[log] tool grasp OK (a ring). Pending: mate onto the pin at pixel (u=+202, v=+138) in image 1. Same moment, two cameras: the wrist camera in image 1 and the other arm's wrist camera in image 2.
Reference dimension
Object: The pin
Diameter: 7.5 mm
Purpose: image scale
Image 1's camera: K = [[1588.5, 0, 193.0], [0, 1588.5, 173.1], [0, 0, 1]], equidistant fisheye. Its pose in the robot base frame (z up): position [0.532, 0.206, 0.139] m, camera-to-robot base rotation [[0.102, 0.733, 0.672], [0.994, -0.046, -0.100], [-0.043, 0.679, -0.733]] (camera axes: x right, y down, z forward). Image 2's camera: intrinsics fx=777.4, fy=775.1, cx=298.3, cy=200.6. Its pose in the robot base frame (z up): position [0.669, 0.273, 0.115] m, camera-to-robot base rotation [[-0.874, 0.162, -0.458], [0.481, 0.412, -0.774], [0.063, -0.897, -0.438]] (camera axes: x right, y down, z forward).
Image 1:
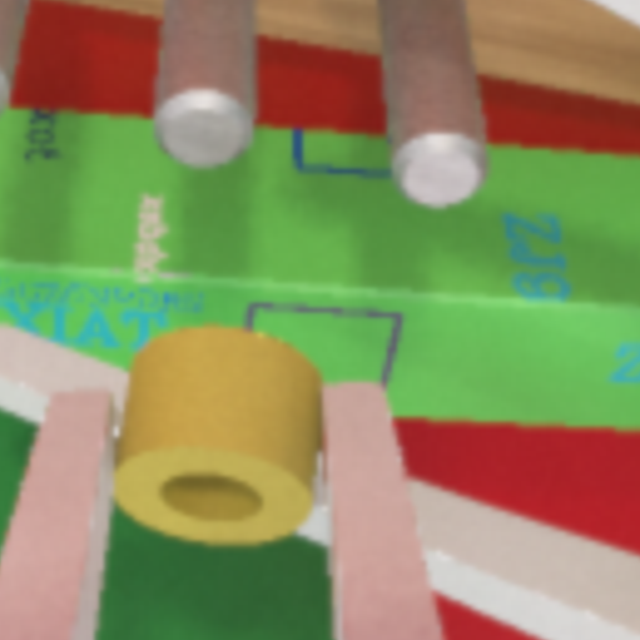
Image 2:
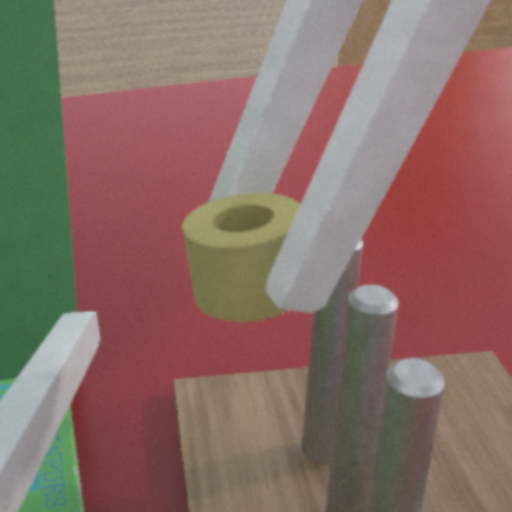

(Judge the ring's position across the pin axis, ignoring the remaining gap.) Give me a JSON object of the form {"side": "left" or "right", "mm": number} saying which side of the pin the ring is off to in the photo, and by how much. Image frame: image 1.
{"side": "right", "mm": 2.7}

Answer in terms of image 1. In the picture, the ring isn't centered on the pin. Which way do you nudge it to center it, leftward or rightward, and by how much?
Leftward, 2.7 mm

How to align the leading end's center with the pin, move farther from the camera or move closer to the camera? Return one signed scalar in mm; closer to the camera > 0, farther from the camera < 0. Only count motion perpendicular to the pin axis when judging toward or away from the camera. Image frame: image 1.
20.0

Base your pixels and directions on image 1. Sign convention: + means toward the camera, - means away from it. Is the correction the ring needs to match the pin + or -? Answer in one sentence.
The correction is +.

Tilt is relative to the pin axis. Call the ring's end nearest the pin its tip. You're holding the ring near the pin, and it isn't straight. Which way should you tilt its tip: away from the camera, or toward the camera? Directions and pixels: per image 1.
away

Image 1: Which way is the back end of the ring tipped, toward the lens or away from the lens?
Away from the lens

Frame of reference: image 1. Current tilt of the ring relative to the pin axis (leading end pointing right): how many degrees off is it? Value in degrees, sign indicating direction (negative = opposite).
5

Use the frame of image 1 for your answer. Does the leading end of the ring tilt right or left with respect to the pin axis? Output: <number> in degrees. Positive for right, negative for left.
5
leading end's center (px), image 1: (227, 378)
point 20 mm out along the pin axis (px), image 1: (190, 345)
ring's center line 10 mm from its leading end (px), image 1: (212, 489)
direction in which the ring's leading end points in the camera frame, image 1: [0.13, -0.77, 0.63]
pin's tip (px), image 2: (373, 294)
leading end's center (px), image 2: (253, 290)
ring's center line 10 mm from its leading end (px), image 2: (244, 223)
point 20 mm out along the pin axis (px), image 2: (389, 171)
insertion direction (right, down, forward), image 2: [-0.06, 0.90, 0.44]
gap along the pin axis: 6.0 mm
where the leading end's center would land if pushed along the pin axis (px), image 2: (251, 327)
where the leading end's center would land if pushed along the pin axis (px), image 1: (229, 322)

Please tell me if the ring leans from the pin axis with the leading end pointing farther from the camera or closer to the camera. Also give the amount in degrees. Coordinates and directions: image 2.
closer, 1°
